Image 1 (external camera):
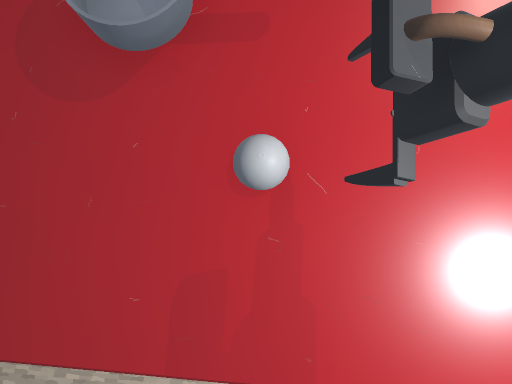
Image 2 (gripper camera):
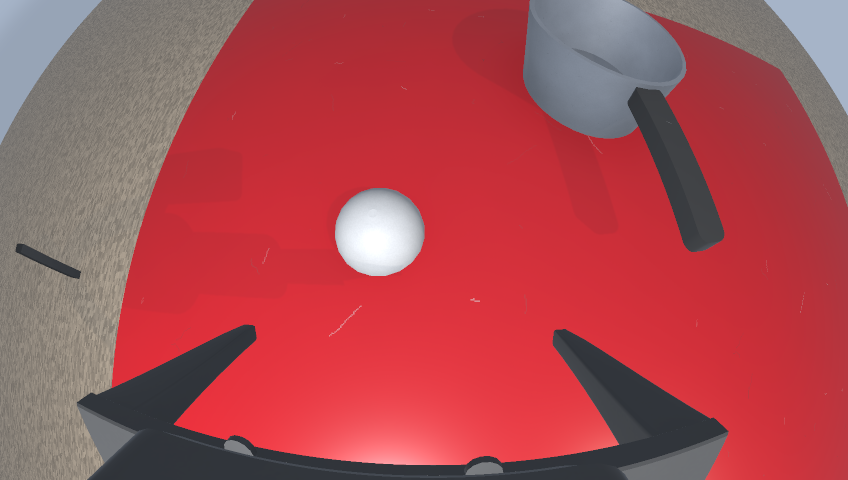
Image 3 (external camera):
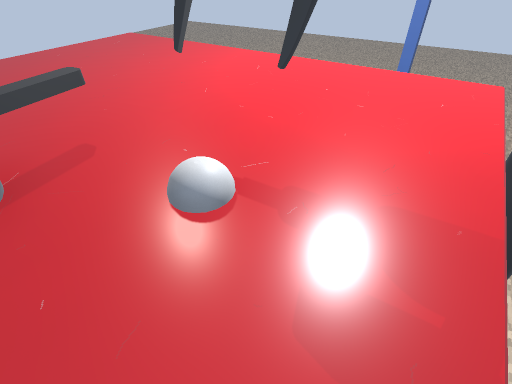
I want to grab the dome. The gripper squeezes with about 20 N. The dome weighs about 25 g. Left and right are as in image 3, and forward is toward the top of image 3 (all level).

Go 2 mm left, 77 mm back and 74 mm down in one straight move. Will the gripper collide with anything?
No.
